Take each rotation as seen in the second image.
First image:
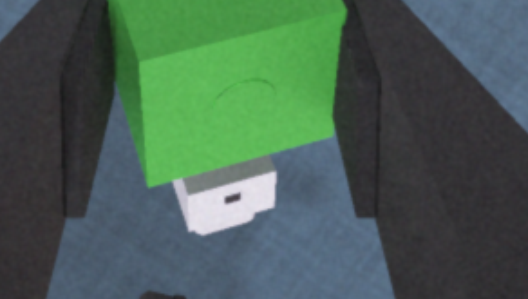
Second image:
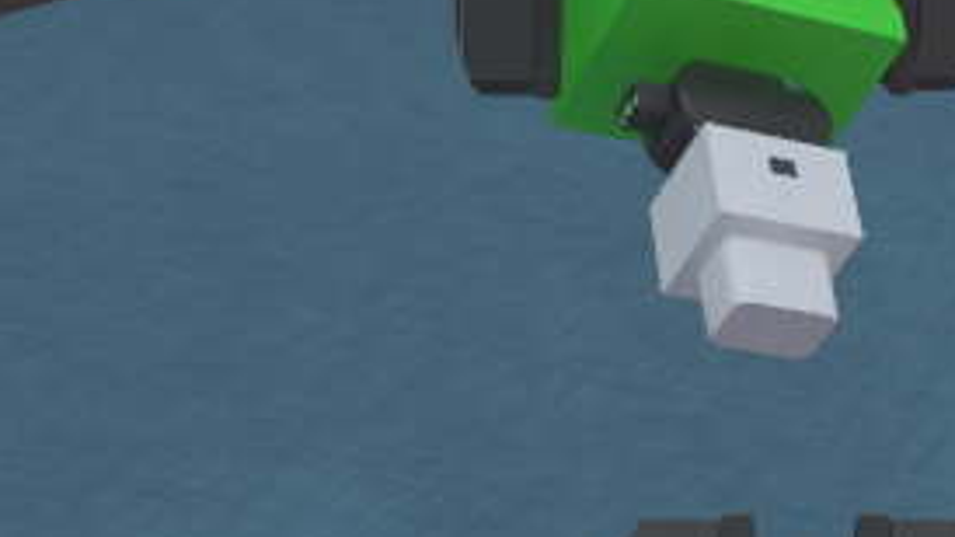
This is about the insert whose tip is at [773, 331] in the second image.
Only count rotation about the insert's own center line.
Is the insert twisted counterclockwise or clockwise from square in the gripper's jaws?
clockwise

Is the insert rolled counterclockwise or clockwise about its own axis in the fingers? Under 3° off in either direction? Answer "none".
clockwise
